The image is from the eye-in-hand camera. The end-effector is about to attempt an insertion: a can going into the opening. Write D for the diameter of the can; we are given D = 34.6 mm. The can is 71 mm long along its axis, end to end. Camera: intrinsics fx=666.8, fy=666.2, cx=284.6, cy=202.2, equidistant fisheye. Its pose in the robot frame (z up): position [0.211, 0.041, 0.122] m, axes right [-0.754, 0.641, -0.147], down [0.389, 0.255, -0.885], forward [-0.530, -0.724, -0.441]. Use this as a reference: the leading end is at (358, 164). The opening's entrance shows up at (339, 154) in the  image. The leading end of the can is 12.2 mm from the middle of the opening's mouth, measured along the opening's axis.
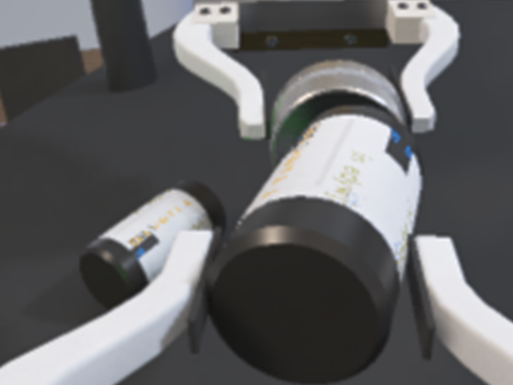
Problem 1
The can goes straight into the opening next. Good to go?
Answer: Not yet. Swing the can's back end 12° to the right, pivoting on its leading end. Shift the can 5.0 mm to the left and 1.7 mm further from the camera. Then push it straight in.
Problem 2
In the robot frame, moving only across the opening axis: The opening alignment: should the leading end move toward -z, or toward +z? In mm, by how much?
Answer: -z, 1.6 mm
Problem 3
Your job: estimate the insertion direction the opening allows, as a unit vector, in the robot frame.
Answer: [-0.69, -0.73, 0.00]
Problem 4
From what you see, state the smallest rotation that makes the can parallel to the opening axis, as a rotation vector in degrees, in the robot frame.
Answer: [-2, 1, 12]
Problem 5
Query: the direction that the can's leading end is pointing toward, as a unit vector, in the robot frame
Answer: [-0.82, -0.57, -0.04]
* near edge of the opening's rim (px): (333, 92)
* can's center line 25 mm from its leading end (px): (341, 204)
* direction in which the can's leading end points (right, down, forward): [0.26, -0.43, 0.87]
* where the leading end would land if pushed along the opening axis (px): (356, 147)
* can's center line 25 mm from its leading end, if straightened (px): (364, 206)
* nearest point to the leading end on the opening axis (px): (340, 171)
